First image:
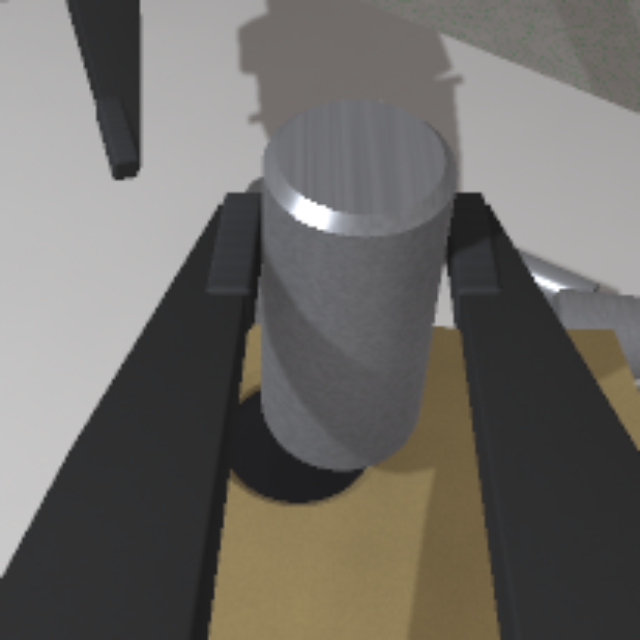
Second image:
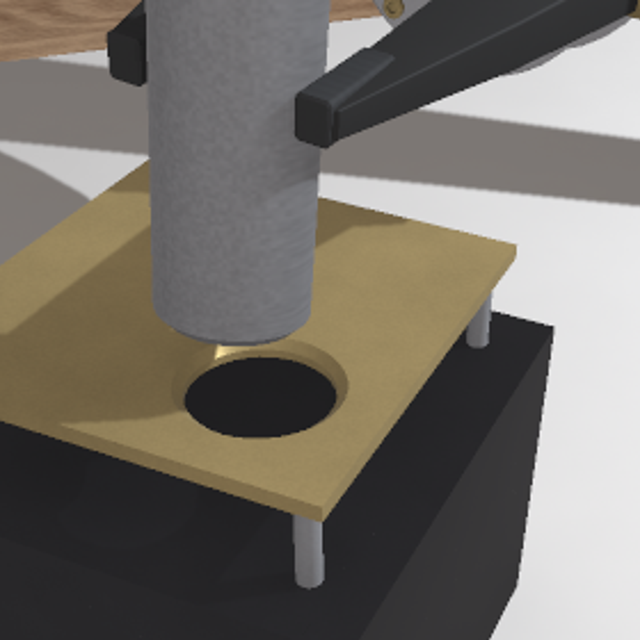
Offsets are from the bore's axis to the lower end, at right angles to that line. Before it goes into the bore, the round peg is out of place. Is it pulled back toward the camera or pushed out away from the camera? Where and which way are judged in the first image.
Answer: Pulled back
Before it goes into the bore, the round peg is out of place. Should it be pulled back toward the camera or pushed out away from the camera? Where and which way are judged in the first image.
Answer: Pushed out
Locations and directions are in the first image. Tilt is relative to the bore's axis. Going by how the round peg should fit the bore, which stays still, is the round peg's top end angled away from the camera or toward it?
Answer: The top end is angled 8 degrees toward the camera.
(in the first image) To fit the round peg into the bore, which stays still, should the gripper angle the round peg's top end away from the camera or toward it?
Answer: Angle the top end 8 degrees away from the camera.
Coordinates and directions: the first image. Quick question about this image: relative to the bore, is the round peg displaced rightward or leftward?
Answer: It's displaced rightward.
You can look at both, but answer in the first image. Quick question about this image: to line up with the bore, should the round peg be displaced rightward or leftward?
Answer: It should be displaced leftward.
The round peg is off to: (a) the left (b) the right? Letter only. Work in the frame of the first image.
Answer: b
